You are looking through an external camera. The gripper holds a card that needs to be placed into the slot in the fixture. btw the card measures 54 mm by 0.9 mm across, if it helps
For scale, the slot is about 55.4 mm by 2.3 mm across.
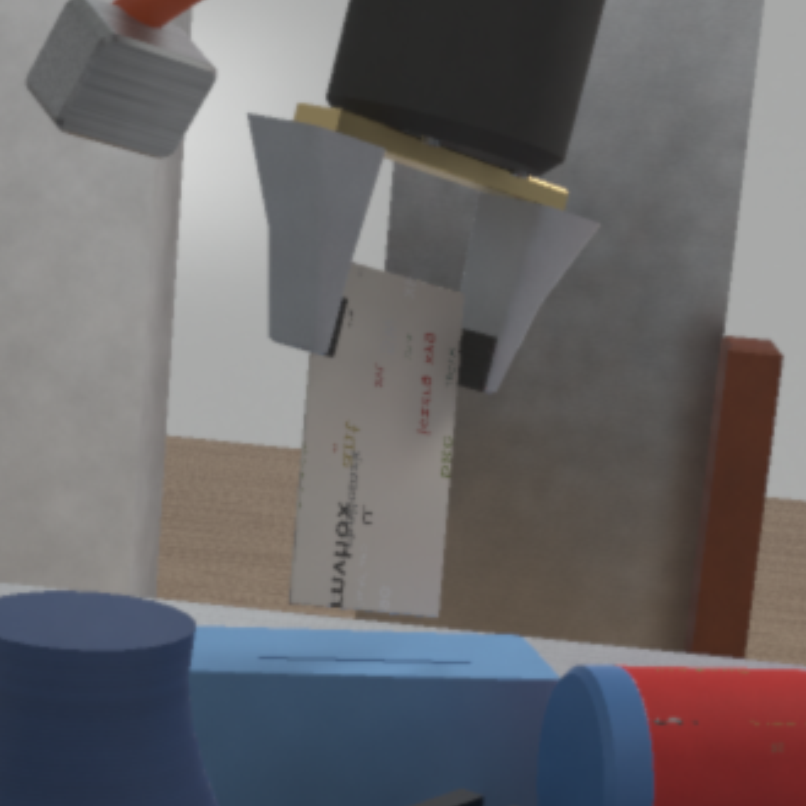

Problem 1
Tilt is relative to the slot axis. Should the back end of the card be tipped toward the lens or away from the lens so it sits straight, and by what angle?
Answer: Toward the lens, 15°

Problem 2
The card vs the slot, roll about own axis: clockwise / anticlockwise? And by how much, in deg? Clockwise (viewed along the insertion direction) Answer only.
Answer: Anticlockwise, 35 deg

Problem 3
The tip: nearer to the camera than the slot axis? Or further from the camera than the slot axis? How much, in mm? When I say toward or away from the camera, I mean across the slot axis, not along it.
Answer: Can't tell exactly from this view: somewhere between 5.0 mm nearer and 5.0 mm further. I'd look again from closer, or from another side.

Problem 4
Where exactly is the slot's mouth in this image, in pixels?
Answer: (366, 660)

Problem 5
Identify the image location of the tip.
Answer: (366, 610)

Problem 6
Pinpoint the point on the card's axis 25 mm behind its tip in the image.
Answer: (374, 512)

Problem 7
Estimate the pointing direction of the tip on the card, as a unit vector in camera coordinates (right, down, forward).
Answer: [-0.08, 1.00, -0.05]

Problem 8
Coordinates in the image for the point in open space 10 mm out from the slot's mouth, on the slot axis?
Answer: (369, 622)

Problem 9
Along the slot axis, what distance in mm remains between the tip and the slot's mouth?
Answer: 13.8 mm

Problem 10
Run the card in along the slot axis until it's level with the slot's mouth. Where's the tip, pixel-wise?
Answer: (361, 663)
